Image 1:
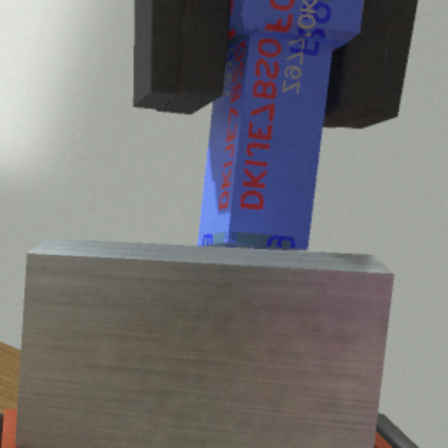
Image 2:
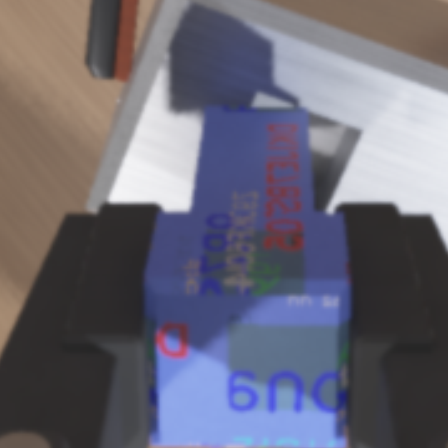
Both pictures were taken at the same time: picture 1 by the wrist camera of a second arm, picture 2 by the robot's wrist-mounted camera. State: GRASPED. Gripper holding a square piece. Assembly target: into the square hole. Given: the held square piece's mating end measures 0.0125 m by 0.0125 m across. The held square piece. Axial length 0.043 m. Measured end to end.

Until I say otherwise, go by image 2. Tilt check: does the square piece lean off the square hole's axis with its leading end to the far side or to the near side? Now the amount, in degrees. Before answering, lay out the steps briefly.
Leading end at [256, 152]
30 mm back along its center line: [250, 287]
If it were straight, that would be at [258, 284]
The difference has a component of 3.2 px to the far side
At about 8.92 px/mm, that's 3.2 / 8.92 = 0.4 mm
Its back end leans asin(0.4 / 30) = 1° that way, so its leading end points to the near side
Answer: 1° to the near side
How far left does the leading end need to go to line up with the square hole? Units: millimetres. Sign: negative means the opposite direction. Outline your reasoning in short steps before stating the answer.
Leading end at [256, 152], square hole at [289, 160]
Gap along the axis ≈ 0.9 mm
Pushed straight in, it lands at [256, 149]
Its miss has a component of 33.1 px left
Scale that way ≈ 8.02 px/mm
Offset = 33.1 / 8.02 = 4.1 mm
Answer: -4.1
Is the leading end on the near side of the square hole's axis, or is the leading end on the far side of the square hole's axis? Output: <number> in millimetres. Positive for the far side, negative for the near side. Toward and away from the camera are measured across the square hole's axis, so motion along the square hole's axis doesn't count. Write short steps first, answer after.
Image 2: leading end at [256, 152], square hole at [289, 160]
Image 1: leading end at [250, 247], square hole at [220, 252]
Let g be the gap along the axis, d the offset away from image 2's camera, and s the offset to the right in image 2
s ≈ -4.1 mm
In image 2 it looks -1.2 mm out along the axis: 0.43 g + 0.9 d + 0.03 s = -1.2
In image 1 it looks 0.9 mm out along the axis: 1.0 g - 0.04 d + 0.02 s = 0.9
Solving: g = 0.9 mm, d = -1.6 mm
Answer: -1.6
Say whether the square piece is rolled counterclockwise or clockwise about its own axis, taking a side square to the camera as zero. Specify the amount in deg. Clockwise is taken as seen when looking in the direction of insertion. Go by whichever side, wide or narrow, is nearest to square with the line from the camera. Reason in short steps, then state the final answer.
Across its leading end, its midline runs from [205, 152] to [306, 153]
Square to the camera, that would run from [205, 150] to [306, 155]
So it's rolled about 2° counterclockwise
Answer: 2° counterclockwise
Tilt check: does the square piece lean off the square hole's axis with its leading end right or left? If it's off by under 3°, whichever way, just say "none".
none
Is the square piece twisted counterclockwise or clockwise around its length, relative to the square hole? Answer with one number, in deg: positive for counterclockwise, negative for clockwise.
21
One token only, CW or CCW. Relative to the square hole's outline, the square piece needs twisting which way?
CW
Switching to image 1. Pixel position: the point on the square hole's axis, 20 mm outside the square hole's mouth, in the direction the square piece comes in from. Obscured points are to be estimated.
[232, 120]
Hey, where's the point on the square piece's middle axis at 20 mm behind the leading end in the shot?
[265, 115]
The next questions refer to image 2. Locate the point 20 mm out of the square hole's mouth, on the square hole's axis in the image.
[296, 241]
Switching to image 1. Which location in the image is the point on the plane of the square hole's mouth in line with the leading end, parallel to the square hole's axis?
[249, 253]
